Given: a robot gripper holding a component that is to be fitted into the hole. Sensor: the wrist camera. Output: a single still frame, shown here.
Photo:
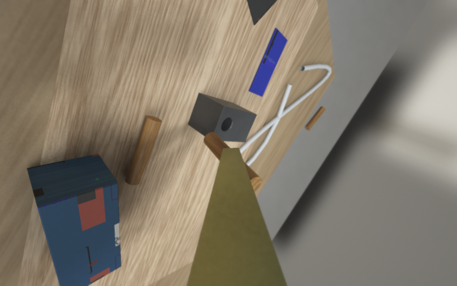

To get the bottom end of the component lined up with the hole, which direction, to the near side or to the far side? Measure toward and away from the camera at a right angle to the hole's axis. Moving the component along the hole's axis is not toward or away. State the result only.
far side

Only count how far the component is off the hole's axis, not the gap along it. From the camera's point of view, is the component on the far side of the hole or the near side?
The near side

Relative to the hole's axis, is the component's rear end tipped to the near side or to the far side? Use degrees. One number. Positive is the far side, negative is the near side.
-12

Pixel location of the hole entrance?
[227, 124]

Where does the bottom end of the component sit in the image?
[210, 138]

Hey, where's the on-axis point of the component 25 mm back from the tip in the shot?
[226, 156]

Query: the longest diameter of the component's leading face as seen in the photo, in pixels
15

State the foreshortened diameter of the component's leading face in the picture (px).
11

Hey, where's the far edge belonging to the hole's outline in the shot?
[230, 127]

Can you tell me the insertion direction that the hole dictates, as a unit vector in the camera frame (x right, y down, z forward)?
[-0.69, -0.46, 0.56]

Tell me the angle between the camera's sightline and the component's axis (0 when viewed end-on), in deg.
40

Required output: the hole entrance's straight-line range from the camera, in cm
17.5 cm

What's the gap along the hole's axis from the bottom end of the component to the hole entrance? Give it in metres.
0.0078 m

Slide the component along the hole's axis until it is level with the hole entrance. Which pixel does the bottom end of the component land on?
[204, 134]

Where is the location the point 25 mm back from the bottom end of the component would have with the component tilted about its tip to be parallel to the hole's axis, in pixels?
[233, 155]
